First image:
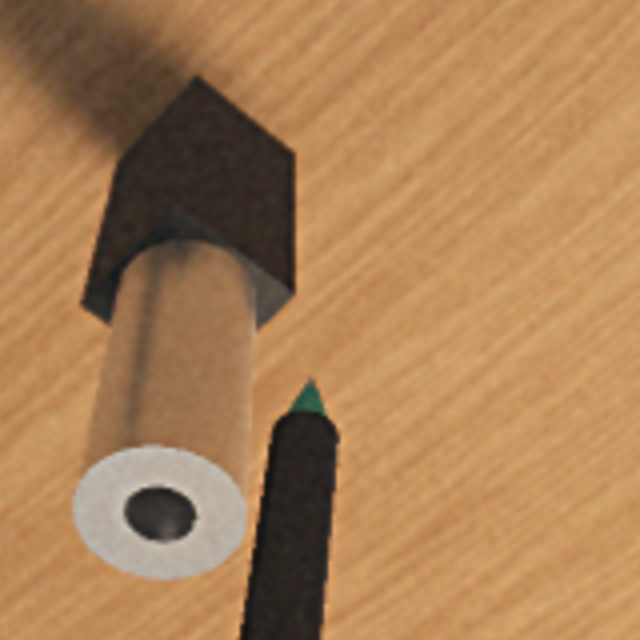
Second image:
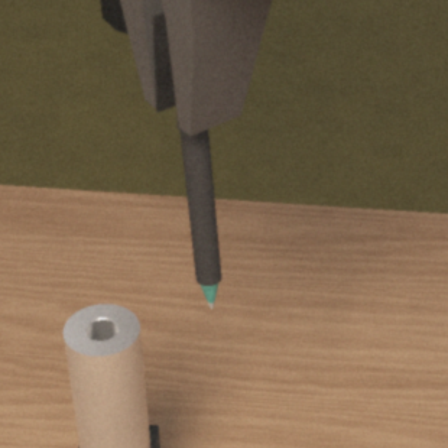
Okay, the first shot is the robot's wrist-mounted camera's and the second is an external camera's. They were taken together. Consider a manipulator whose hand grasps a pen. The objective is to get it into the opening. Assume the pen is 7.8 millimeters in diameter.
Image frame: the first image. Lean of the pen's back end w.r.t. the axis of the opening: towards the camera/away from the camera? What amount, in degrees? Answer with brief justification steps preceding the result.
If it were straight, the pen would be seen about 34° from end-on
It's seen about 35° from end-on
Its back end leans 35 - 34 = 1° away from the camera, so its leading end points towards the camera
Final answer: 1 degree away
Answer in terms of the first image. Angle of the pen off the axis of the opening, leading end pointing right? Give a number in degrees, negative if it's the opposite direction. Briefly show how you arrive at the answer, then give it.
Leading end at (311, 379)
30 mm back along its center line: (292, 542)
If it were straight, that would be at (314, 541)
The difference has a component of 21.9 px left
At about 9.72 px/mm, that's 21.9 / 9.72 = 2.3 mm
Its back end leans asin(2.3 / 30) = 4° that way, so its leading end points right
Final answer: 4
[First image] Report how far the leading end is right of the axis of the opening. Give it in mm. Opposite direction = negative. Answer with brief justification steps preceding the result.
Leading end at (311, 379), opening at (159, 515)
Gap along the axis ≈ 7.4 mm
Pushed straight in, it lands at (310, 346)
Its miss has a component of 140.5 px right
Scale that way ≈ 7.7 px/mm
Offset = 140.5 / 7.7 = 18.2 mm
Final answer: 18.2
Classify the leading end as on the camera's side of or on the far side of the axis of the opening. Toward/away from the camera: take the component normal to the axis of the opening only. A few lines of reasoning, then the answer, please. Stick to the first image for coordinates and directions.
The first image: leading end at (311, 379), opening at (159, 515)
The second image: leading end at (211, 308), opening at (101, 329)
Let g be the gap along the axis, d the offset away from the first image's camera, and s the offset to the right in the first image
s ≈ 18.2 mm
In the first image it looks -18.4 mm out along the axis: 0.64 g + 0.76 d - 0.06 s = -18.4
In the second image it looks 2.4 mm out along the axis: 0.73 g - 0.28 d - 0.62 s = 2.4
Solving: g = 7.6 mm, d = -29.1 mm
Final answer: camera's side
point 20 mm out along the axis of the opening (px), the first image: (146, 615)
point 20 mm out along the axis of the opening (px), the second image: (96, 280)
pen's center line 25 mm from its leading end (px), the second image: (205, 242)
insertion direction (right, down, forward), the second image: [-0.01, 0.78, 0.63]
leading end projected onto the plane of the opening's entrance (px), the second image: (212, 325)
